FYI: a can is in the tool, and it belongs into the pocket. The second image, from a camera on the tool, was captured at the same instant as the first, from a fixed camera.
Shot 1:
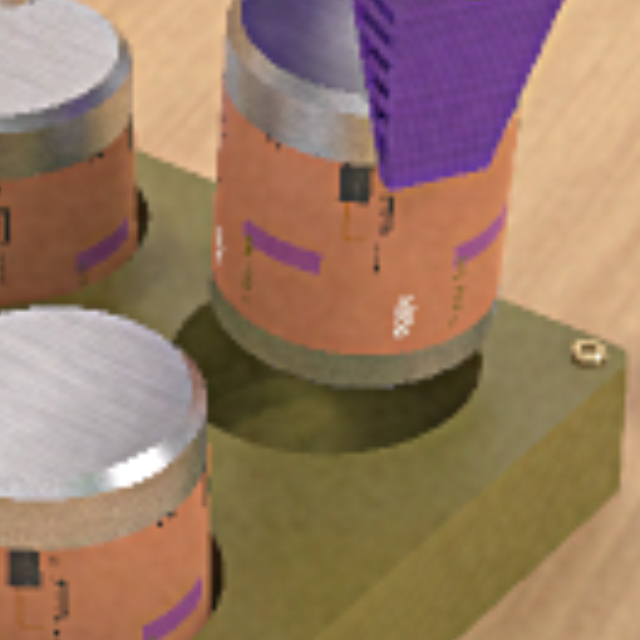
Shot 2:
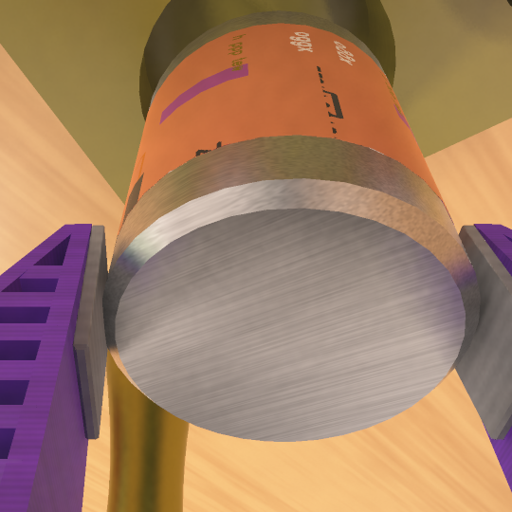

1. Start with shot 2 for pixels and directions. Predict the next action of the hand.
Tilt the can's rear end 5° right, pivoting on its leading end. Move the can 2 mm right and 4 mm towards the camera. Then slide it straight in.
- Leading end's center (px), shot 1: x=352, y=305
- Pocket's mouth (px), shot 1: x=324, y=359
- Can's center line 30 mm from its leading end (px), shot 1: x=366, y=144
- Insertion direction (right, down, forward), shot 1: [0.02, 0.84, 0.54]
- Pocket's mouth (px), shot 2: x=264, y=89
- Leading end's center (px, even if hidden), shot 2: x=266, y=132
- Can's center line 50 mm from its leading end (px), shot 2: x=280, y=333
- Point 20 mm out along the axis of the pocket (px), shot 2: x=278, y=137
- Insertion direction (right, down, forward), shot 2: [0.03, -0.65, 0.76]
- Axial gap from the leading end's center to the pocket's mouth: 9 mm
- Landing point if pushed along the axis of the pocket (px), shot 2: x=260, y=111
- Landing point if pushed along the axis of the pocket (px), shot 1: x=351, y=354
